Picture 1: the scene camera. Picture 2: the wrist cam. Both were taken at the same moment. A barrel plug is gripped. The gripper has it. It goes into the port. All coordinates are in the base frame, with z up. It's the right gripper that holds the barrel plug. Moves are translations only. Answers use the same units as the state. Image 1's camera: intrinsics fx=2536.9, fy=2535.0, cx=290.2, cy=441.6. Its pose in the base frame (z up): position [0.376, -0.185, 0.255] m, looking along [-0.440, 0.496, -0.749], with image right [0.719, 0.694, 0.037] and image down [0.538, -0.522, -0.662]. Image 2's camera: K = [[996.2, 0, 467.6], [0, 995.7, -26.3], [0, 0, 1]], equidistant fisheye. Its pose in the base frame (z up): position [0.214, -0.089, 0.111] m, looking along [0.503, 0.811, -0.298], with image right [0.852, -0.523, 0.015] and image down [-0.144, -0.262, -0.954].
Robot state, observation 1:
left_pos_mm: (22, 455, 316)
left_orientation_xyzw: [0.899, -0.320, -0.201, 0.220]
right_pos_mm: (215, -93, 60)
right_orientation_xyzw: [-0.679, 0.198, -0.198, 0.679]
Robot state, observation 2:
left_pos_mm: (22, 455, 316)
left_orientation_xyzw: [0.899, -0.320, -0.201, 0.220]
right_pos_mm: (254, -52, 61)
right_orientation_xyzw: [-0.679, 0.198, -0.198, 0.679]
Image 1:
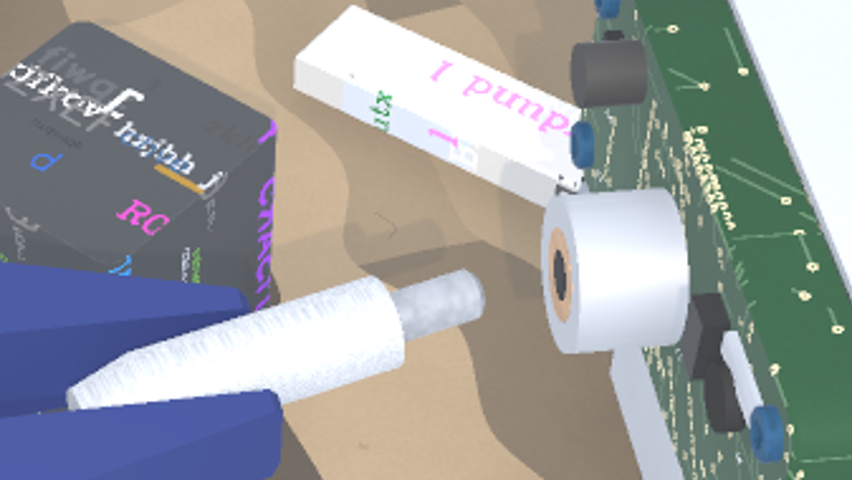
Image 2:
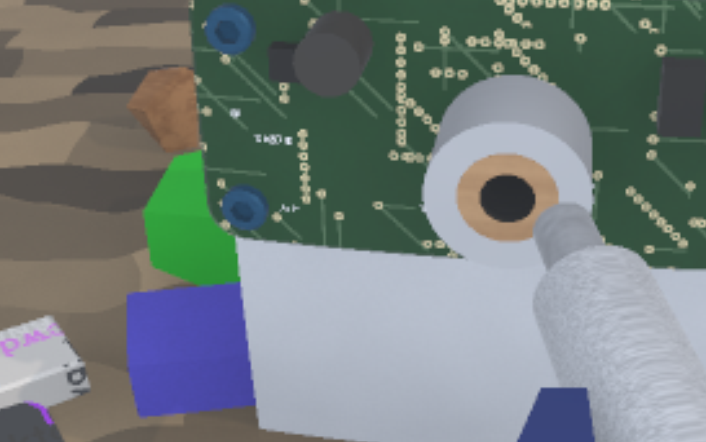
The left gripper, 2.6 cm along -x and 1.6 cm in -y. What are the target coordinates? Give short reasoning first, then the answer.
Now at (22, 455, 316)
Move by (-26, -16, 0)
x: 22 - 26 = -4
y: 455 - 16 = 439
z: 316 + 0 = 316
Final answer: (-4, 439, 316)
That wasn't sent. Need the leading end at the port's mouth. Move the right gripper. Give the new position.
(256, -40, 57)
